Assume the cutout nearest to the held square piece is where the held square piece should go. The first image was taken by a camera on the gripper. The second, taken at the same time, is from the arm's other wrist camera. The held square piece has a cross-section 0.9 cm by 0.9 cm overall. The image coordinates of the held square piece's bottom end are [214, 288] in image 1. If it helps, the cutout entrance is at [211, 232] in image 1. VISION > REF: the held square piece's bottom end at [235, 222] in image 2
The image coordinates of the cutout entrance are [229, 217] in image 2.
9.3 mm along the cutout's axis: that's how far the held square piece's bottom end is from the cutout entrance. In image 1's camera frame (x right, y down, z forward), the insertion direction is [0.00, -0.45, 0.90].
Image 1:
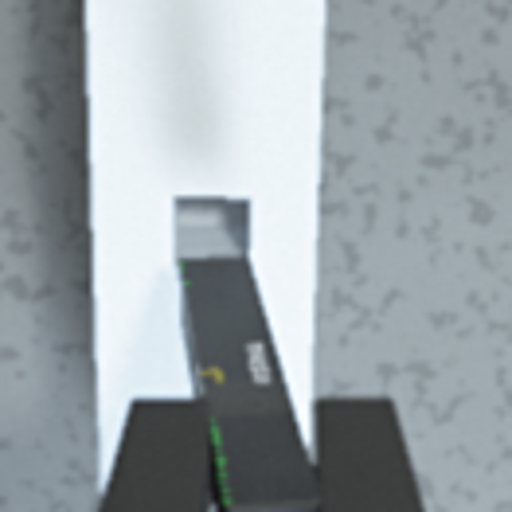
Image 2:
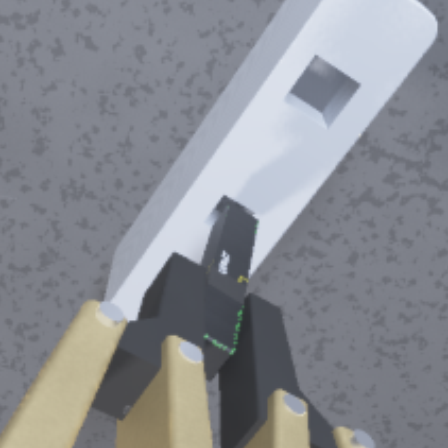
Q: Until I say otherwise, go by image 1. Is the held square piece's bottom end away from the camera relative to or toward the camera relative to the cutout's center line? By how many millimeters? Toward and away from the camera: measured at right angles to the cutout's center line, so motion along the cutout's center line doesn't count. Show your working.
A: Image 1: tip at [214, 288], cutout at [211, 232]
Image 2: tip at [235, 222], cutout at [229, 217]
Let g be the gap along the axis, d the offset away from image 1's camera, and s the offset to the right in image 1
s ≈ 0.8 mm
In image 1 it looks 7.0 mm out along the axis: 0.43 g + 0.9 d = 7.0
In image 2 it looks 1.4 mm out along the axis: 0.45 g - 0.7 d - 0.56 s = 1.4
Solving: g = 9.3 mm, d = 3.3 mm
Answer: Away, 3.3 mm
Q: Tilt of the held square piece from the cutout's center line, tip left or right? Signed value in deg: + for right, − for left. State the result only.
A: -7
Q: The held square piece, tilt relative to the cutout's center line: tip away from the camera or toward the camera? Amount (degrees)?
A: Away, 4°
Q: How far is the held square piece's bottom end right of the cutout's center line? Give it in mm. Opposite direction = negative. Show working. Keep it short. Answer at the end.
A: Tip at [214, 288], cutout at [211, 232]
Gap along the axis ≈ 9.3 mm
Pushed straight in, it lands at [216, 255]
Its miss has a component of 5.8 px right
Scale that way ≈ 7.65 px/mm
Offset = 5.8 / 7.65 = 0.8 mm
Answer: 0.8
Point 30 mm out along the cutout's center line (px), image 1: [204, 344]
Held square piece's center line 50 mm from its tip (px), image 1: [262, 492]
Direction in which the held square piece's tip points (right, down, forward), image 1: [-0.12, -0.39, 0.91]
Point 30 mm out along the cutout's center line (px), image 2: [231, 273]
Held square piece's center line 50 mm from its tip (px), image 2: [209, 329]
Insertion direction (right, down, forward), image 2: [0.00, -0.45, 0.90]
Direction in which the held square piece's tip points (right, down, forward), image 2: [0.13, -0.43, 0.89]
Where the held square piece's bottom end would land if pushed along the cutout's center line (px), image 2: [234, 207]
